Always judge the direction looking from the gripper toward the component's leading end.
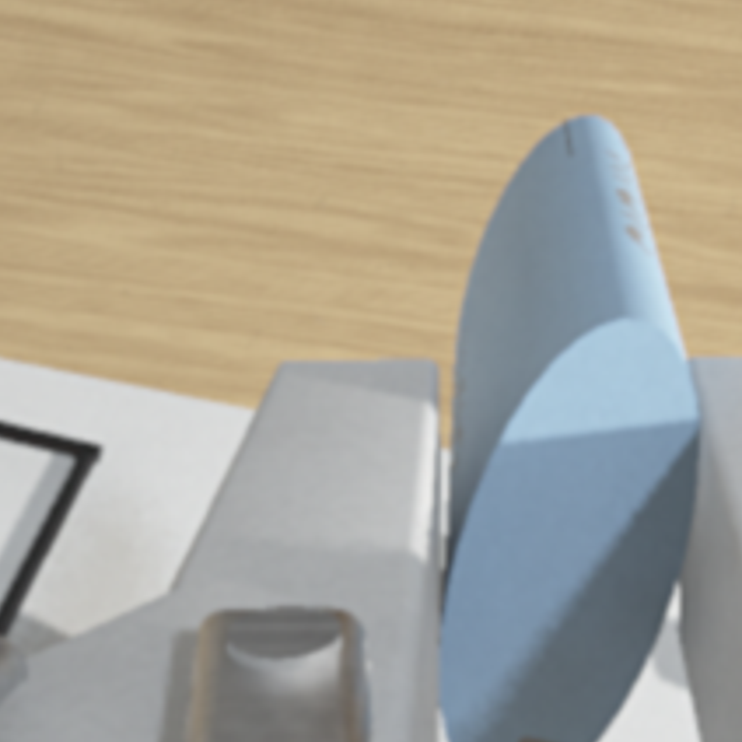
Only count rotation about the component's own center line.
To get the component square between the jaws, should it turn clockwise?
No
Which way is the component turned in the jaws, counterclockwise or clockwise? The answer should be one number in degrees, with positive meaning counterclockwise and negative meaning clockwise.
-16
